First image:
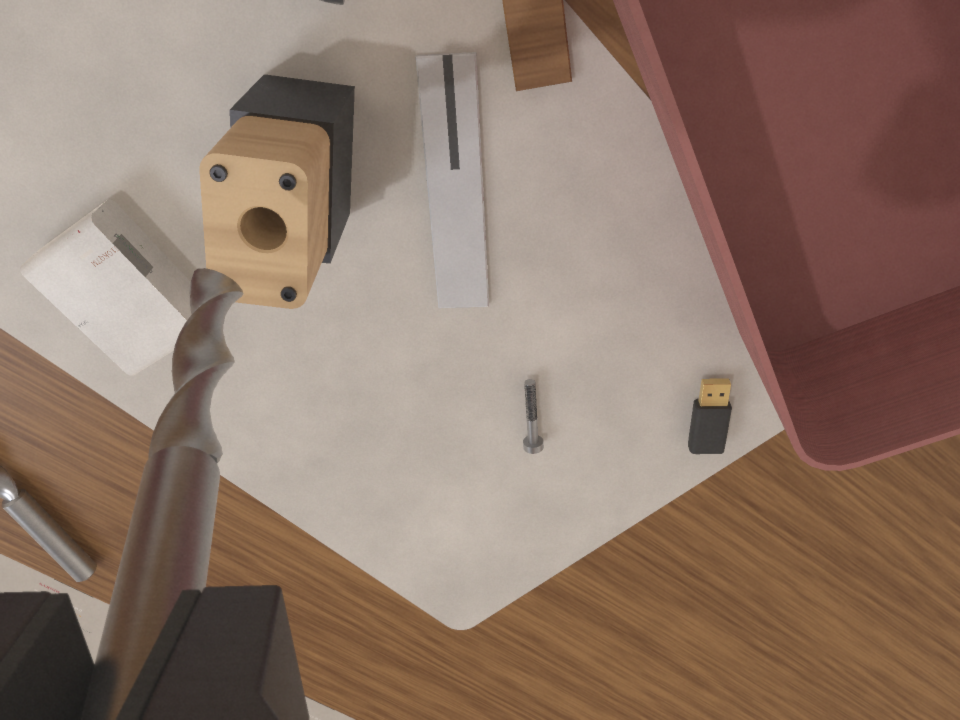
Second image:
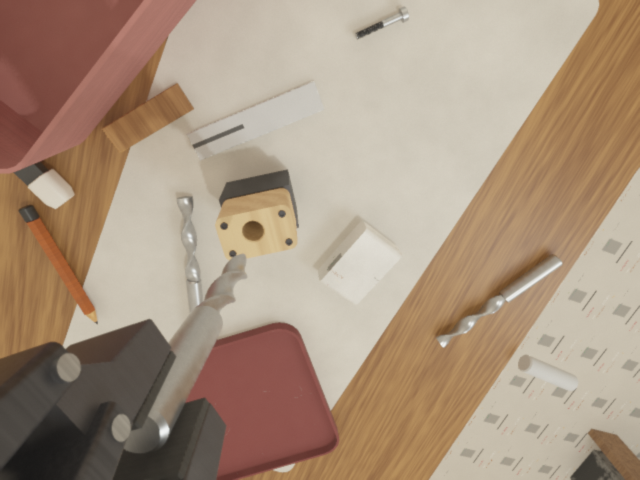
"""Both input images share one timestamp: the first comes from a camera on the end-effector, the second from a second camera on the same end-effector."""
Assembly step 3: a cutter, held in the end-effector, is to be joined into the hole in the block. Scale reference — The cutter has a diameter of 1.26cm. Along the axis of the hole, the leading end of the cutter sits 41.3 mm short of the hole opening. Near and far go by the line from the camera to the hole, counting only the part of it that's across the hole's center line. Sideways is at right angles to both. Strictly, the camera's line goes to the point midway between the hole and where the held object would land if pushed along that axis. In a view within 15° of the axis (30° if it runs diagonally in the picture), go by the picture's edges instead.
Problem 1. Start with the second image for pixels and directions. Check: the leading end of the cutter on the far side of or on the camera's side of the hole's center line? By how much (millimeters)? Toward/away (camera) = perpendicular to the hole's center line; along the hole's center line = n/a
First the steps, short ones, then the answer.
The second image: leading end at [240, 264], hole at [252, 231]
The first image: leading end at [218, 282], hole at [262, 229]
Let g be the gap along the axis, d the offset away from the second image's camera, and s the offset to the right in the second image
s ≈ -3.5 mm
In the second image it looks 18.2 mm out along the axis: 0.39 g + 0.92 d + 0.02 s = 18.2
In the first image it looks 16.9 mm out along the axis: 0.48 g + 0.06 d + 0.88 s = 16.9
Solving: g = 41.3 mm, d = 2.3 mm
So: 2.3 mm to the far side
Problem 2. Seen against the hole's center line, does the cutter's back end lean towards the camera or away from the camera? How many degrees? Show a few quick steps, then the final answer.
If it were straight, the cutter would be seen about 28° from end-on
It's seen about 19° from end-on
Its back end leans 28 - 19 = 9° towards the camera, so its leading end points away from the camera
So: 9° towards
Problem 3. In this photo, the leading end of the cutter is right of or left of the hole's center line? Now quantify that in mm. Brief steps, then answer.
Leading end at [240, 264], hole at [252, 231]
Gap along the axis ≈ 41.3 mm
Pushed straight in, it lands at [246, 233]
Its miss has a component of 5.8 px left
Scale that way ≈ 1.64 px/mm
Offset = 5.8 / 1.64 = 3.5 mm
So: 3.5 mm left
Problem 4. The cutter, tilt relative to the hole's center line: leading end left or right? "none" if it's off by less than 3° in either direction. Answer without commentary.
Right
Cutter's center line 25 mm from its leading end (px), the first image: [208, 334]
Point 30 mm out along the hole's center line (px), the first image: [234, 277]
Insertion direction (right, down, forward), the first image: [0.02, -0.55, 0.83]
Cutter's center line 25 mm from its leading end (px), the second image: [231, 279]
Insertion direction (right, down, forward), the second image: [-0.09, -0.40, 0.91]
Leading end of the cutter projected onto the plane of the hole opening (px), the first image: [259, 216]
